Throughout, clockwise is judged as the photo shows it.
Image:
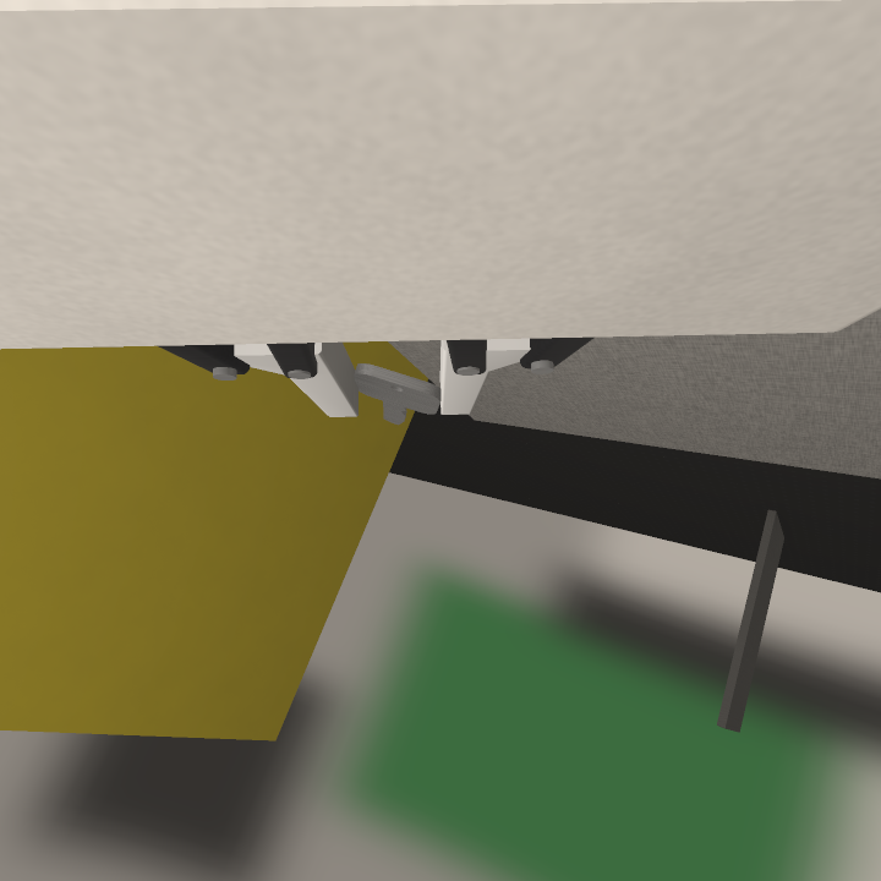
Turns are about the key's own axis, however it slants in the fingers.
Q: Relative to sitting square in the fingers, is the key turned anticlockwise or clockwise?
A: clockwise

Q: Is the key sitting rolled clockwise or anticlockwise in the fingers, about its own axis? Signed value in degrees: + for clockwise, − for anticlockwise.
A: 18

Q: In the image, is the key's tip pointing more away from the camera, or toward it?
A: away
